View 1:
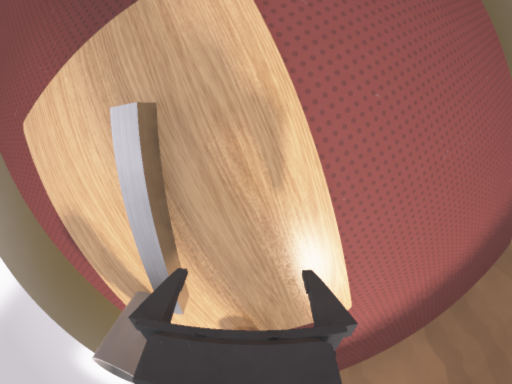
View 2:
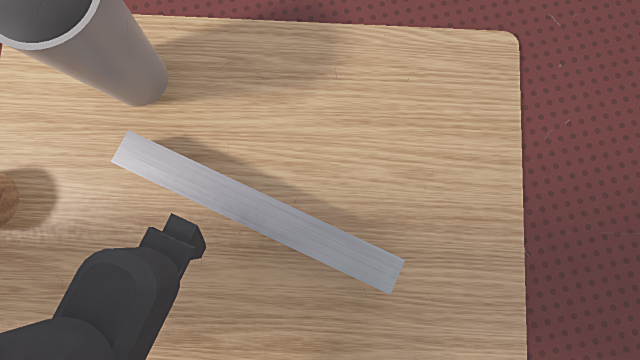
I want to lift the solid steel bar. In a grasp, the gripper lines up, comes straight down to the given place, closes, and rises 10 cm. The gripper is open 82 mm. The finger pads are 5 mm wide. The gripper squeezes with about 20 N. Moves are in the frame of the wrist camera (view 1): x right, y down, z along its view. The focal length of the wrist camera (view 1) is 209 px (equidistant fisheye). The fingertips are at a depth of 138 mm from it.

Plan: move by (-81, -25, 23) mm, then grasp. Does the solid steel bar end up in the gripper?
Yes

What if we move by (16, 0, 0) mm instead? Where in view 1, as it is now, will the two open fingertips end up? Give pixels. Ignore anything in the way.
(209, 272) and (323, 270)

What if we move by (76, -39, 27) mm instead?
(288, 214) and (376, 211)

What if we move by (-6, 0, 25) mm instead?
(189, 259) and (287, 261)

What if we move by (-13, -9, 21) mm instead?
(180, 250) and (280, 252)

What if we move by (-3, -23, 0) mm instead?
(182, 239) and (299, 240)

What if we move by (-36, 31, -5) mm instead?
(148, 302) and (251, 313)

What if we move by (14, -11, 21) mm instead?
(211, 249) and (314, 248)

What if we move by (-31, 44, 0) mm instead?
(158, 314) and (258, 323)
